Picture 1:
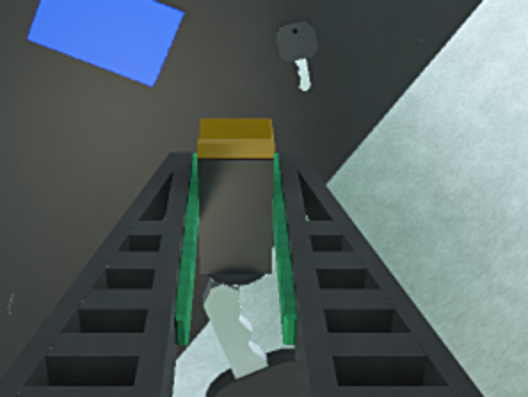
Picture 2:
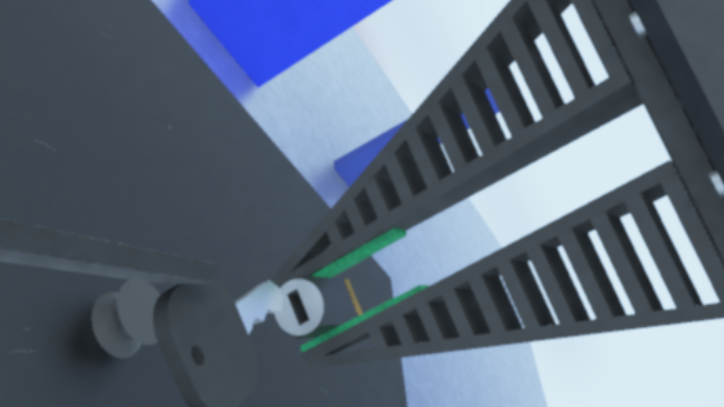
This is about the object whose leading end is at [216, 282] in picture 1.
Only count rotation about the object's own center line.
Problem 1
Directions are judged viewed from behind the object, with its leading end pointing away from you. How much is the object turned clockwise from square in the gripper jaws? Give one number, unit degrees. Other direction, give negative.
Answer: -15.9

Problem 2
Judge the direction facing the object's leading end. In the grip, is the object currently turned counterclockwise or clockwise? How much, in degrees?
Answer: 15.9° clockwise

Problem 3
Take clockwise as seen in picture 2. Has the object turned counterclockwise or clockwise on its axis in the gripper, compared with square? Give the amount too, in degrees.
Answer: 15.9° counterclockwise
